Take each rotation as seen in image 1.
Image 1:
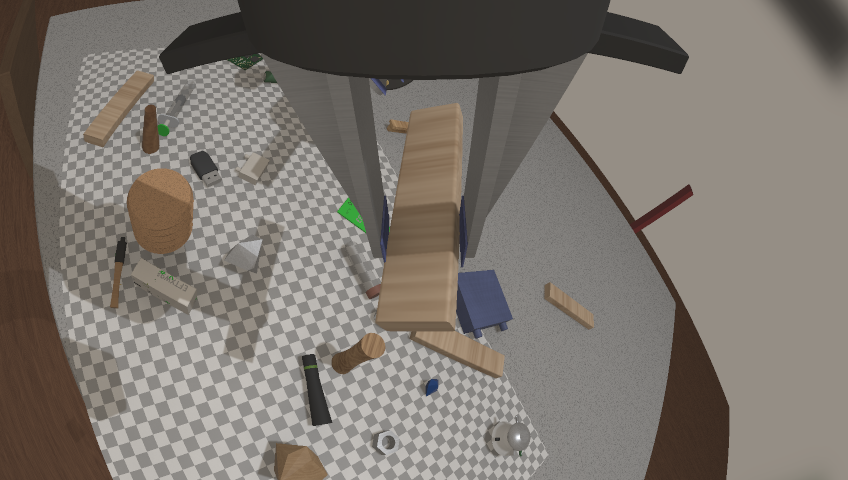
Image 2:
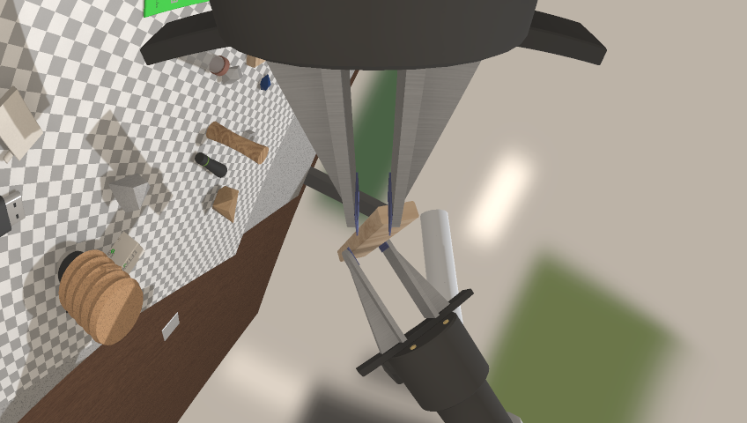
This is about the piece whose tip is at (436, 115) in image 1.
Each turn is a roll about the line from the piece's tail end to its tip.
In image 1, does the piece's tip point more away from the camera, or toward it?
away

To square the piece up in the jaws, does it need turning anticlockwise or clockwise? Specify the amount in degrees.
clockwise, 17 degrees
